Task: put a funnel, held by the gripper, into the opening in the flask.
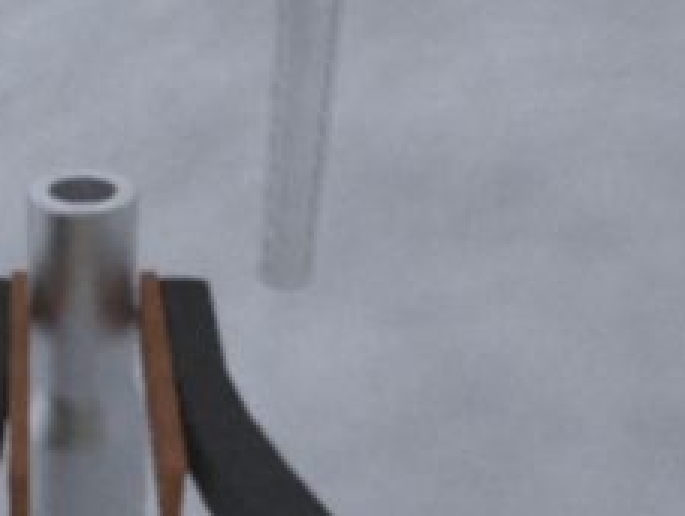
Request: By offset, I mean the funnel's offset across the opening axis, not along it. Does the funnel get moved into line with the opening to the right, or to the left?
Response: left

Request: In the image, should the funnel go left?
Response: Yes

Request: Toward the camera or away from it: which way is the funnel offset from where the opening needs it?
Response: Toward

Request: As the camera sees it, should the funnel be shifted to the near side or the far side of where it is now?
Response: the far side

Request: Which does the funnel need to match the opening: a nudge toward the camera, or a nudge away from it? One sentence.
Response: It needs a nudge away from the camera.
